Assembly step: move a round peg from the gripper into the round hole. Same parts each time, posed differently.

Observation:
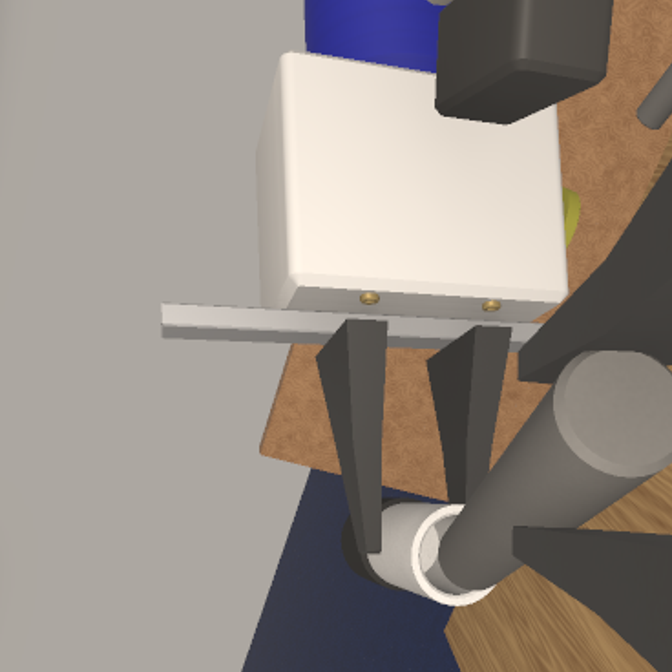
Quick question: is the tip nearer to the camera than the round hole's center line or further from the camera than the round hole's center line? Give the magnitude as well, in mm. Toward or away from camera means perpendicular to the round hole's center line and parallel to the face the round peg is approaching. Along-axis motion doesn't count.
Nearer, 1.9 mm
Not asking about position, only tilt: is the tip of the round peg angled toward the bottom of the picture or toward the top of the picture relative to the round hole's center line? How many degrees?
Down, 13 degrees
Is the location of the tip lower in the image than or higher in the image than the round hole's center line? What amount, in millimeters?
Higher, 0.5 mm
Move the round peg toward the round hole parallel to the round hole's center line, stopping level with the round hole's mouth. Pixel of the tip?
(452, 551)

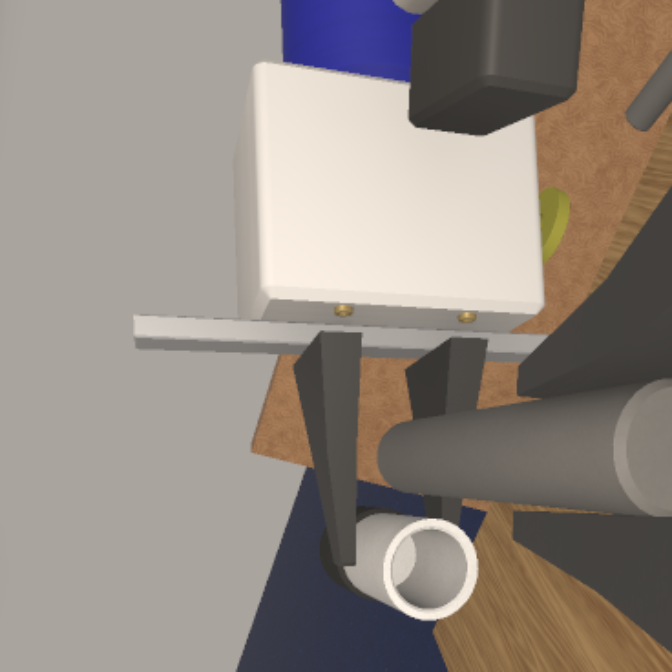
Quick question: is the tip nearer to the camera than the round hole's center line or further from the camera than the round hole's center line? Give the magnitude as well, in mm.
Nearer, 11.8 mm
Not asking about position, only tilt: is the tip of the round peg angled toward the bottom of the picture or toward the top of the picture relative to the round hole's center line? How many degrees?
Up, 1 degree
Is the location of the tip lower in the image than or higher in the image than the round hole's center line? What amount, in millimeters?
Higher, 25.6 mm
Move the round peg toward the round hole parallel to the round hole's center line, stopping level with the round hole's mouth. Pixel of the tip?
(396, 458)

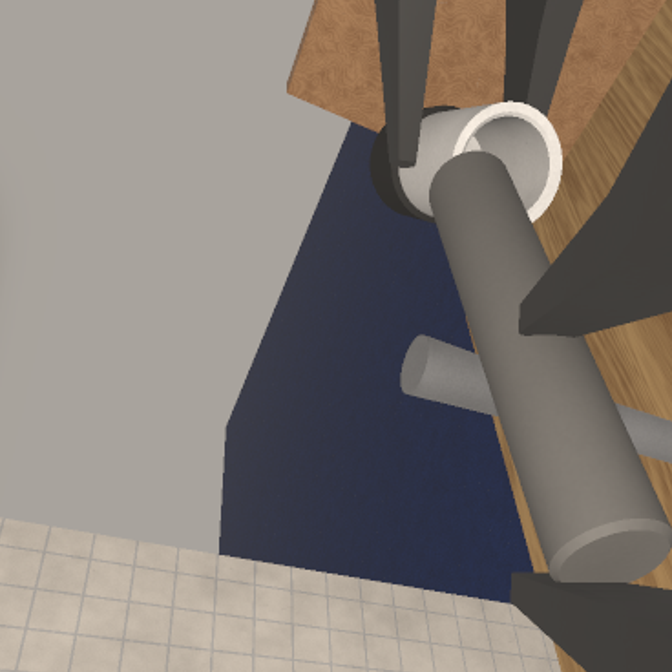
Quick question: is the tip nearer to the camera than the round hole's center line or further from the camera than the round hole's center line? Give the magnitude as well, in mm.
Nearer, 10.2 mm
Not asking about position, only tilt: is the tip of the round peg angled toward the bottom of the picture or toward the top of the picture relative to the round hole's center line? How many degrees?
Up, 28 degrees
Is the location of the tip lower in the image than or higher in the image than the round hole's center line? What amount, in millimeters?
Lower, 4.1 mm
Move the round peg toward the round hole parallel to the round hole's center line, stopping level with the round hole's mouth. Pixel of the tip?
(459, 187)

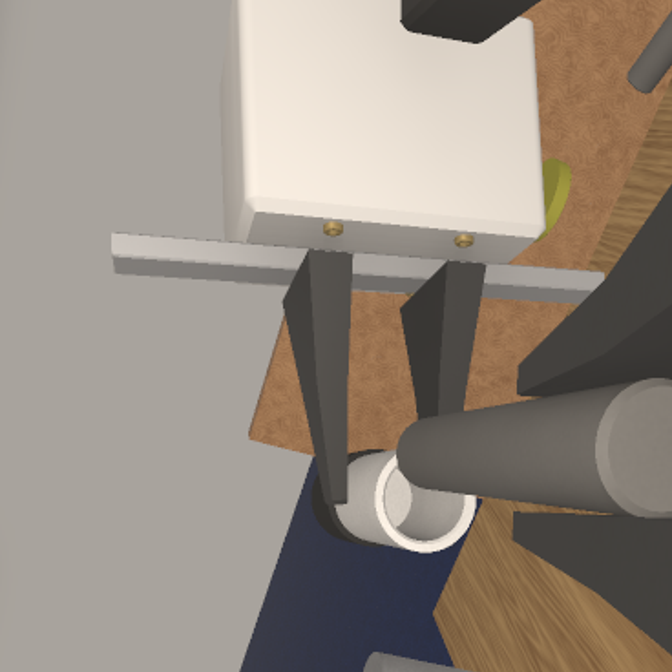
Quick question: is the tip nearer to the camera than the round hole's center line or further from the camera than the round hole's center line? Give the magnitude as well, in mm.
Further, 1.2 mm
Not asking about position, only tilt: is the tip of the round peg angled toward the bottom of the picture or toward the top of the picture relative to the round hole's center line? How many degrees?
Up, 3 degrees
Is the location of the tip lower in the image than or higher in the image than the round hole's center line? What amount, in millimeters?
Higher, 10.2 mm
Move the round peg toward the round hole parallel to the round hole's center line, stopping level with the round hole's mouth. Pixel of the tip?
(428, 453)

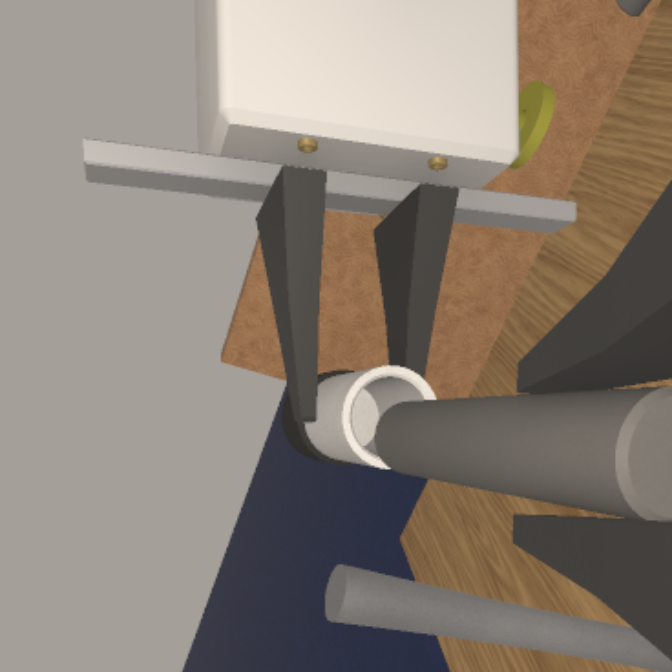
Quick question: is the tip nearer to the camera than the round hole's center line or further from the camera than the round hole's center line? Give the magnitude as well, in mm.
Further, 0.1 mm
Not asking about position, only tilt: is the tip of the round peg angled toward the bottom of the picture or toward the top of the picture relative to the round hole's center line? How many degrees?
0 degrees
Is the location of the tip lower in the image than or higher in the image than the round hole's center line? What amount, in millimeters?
Lower, 4.5 mm
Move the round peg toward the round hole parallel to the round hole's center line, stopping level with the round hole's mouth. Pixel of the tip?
(391, 436)

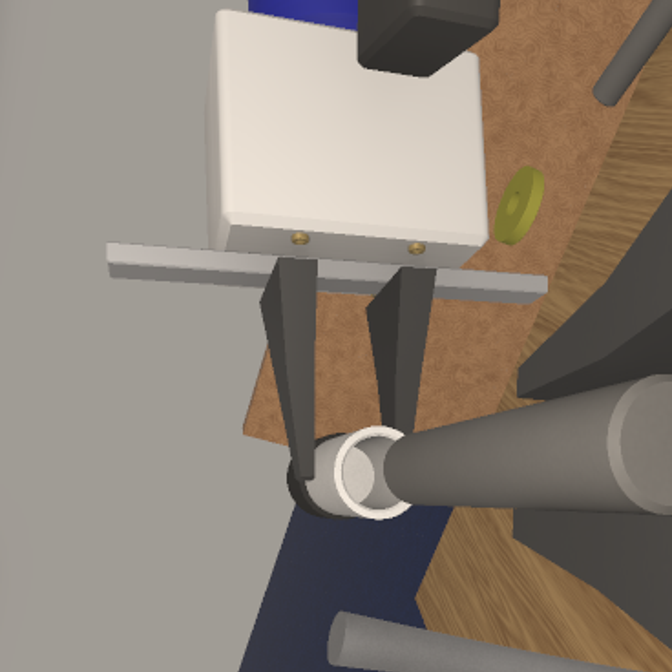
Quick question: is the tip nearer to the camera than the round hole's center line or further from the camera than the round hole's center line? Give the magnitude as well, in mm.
0.0 mm
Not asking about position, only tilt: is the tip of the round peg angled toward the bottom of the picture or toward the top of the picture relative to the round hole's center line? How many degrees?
0 degrees
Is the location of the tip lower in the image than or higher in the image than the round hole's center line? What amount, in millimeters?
0.0 mm
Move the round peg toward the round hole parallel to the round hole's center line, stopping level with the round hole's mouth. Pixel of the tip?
(379, 472)

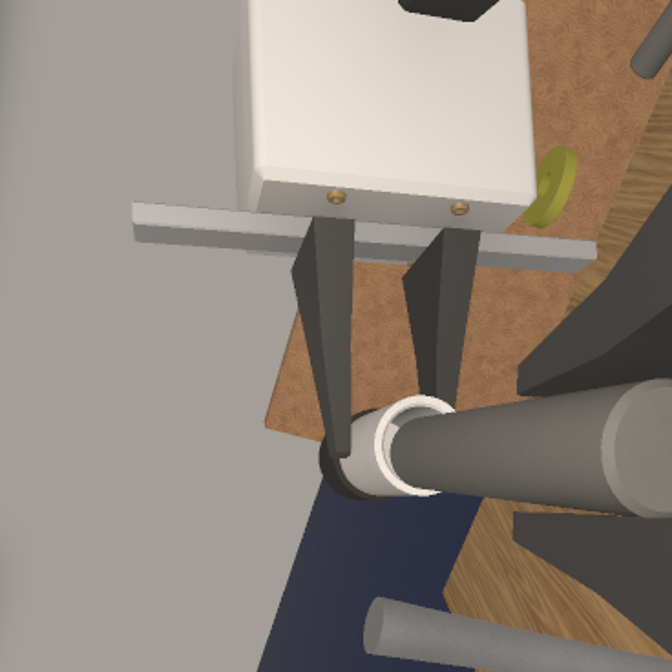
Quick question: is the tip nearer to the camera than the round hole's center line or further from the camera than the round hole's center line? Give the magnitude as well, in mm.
Nearer, 4.6 mm
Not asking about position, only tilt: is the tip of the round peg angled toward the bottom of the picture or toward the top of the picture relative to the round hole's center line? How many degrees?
Up, 3 degrees
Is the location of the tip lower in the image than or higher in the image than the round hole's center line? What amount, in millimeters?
Lower, 1.8 mm
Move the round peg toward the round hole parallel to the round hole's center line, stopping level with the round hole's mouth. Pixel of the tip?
(406, 456)

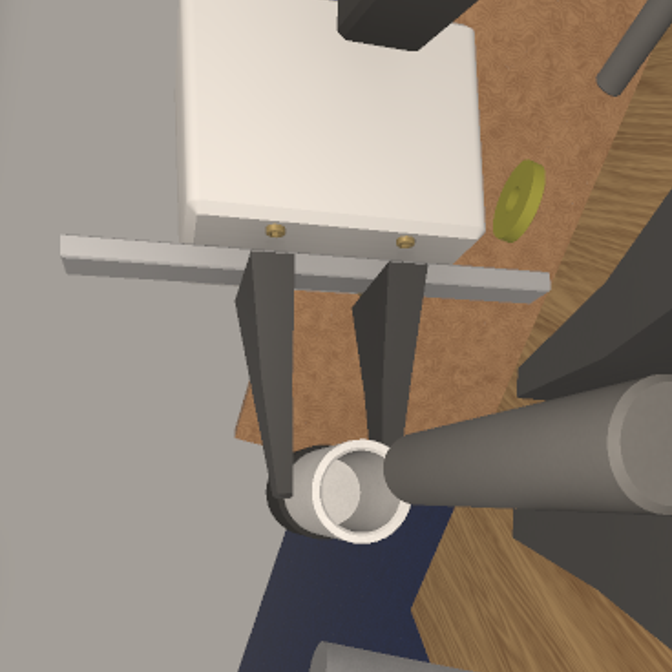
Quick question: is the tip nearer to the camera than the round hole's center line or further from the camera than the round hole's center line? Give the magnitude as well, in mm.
Further, 9.9 mm
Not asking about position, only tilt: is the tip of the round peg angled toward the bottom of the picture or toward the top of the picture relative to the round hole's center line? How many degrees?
0 degrees
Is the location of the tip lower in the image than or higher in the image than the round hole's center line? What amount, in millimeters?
Higher, 4.4 mm
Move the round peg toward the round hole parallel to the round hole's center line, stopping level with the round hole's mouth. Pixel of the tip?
(401, 470)
